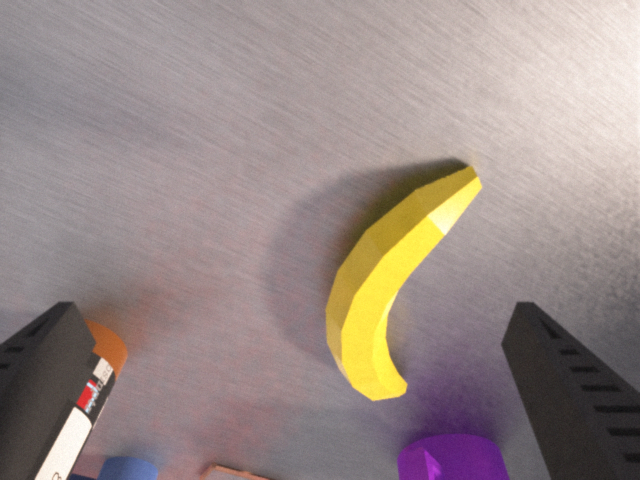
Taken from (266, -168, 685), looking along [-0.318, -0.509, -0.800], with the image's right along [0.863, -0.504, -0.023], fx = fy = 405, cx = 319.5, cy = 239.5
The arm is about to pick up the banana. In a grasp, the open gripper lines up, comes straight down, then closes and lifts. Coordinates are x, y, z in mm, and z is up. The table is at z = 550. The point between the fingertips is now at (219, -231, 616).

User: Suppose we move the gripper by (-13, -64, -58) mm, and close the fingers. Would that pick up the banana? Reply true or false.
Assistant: true
